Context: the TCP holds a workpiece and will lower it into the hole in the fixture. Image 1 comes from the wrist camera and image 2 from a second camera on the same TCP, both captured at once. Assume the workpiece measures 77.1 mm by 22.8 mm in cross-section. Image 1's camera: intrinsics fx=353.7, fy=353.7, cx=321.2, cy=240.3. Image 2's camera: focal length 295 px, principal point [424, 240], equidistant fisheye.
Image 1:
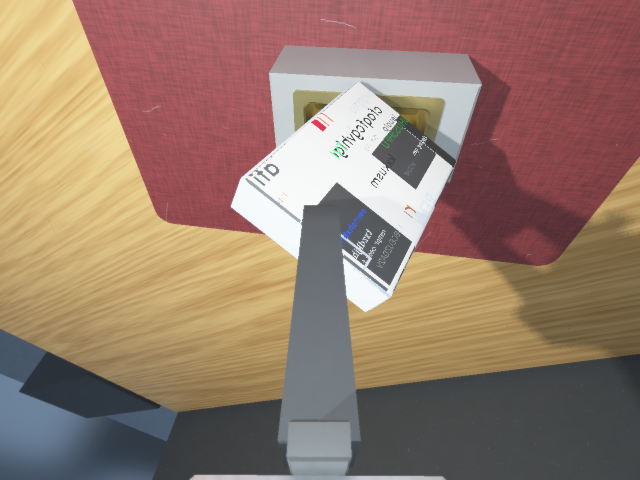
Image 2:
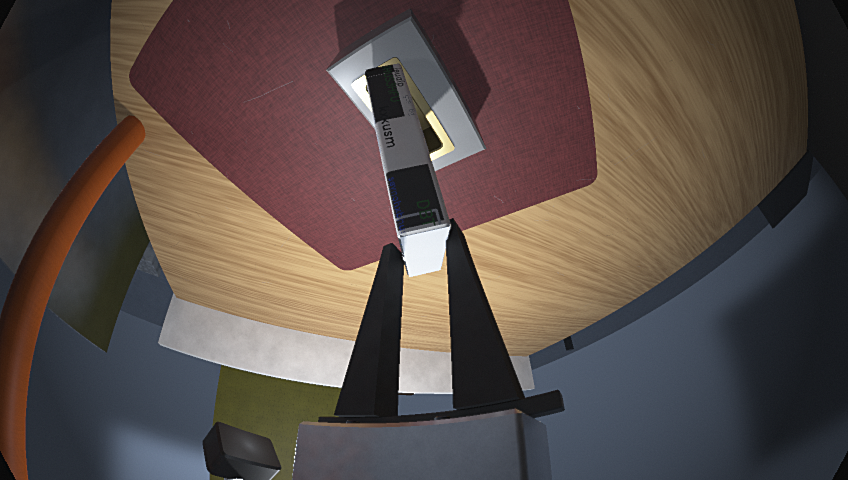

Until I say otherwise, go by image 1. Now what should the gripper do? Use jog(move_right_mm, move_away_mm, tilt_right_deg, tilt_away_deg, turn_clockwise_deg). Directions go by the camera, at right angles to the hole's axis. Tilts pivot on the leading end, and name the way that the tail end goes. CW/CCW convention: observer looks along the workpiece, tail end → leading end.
jog(-20.4, 0.5, 21, 3, -26)
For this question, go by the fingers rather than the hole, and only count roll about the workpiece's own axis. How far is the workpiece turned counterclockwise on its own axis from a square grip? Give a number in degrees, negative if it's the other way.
-26.4
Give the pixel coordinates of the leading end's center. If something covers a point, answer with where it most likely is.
[397, 133]
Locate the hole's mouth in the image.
[364, 124]
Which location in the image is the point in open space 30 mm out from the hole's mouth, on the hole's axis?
[363, 149]
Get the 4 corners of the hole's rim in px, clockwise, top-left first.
[305, 103], [429, 111], [421, 144], [306, 137]
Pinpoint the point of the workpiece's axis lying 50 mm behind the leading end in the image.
[364, 176]
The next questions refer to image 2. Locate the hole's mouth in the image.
[406, 117]
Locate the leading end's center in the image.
[388, 107]
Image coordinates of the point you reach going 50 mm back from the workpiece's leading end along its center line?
[402, 164]
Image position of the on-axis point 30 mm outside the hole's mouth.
[407, 137]
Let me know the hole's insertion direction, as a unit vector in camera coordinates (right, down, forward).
[-0.05, -0.78, 0.62]
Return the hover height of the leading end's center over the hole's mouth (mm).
14.5 mm
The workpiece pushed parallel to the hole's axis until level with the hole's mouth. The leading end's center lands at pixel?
[389, 99]
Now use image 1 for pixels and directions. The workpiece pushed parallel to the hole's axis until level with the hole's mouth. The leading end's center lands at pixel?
[396, 122]
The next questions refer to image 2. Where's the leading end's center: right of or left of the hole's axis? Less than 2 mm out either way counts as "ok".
left
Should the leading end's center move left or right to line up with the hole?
right
